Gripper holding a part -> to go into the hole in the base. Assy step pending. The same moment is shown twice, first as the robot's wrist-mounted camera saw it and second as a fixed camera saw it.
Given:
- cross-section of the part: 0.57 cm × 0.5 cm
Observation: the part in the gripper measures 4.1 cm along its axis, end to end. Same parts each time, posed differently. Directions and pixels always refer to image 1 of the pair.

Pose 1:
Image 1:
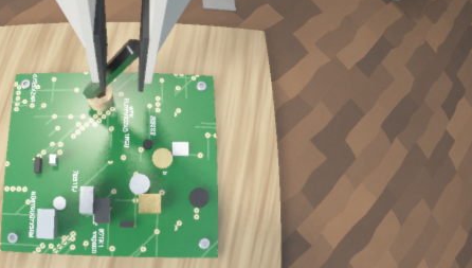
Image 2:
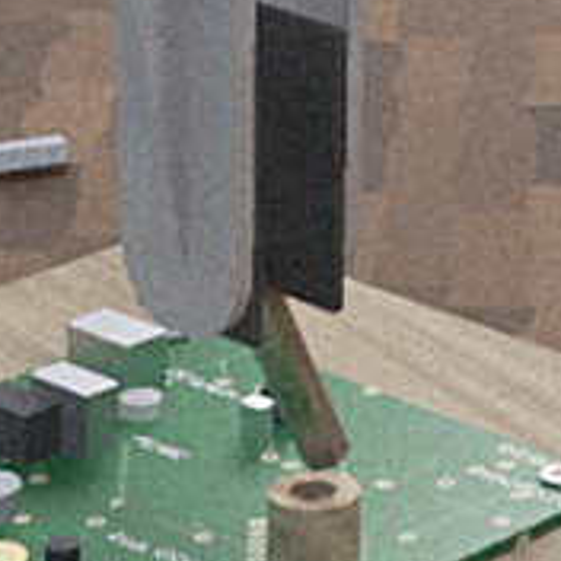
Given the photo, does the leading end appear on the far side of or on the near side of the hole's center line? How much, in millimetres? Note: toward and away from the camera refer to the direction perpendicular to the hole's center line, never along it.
0.6 mm to the near side
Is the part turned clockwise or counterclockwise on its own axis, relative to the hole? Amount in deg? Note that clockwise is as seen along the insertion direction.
20 degrees clockwise
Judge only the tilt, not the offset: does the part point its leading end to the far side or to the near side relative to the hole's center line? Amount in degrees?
8 degrees to the far side
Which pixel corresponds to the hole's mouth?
(99, 91)
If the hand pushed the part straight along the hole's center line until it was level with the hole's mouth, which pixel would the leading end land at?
(90, 95)

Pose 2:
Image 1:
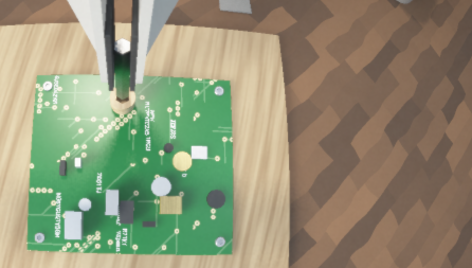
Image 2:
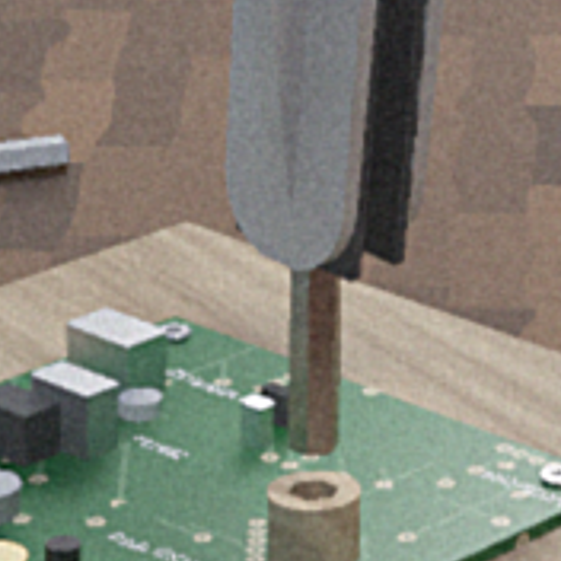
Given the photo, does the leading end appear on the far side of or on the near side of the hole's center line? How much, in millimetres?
0.0 mm
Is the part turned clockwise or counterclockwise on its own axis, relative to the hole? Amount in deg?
0 degrees
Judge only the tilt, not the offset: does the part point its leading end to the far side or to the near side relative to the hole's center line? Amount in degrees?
0 degrees
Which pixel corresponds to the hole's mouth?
(122, 96)
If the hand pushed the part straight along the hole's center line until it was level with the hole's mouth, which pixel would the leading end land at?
(122, 96)
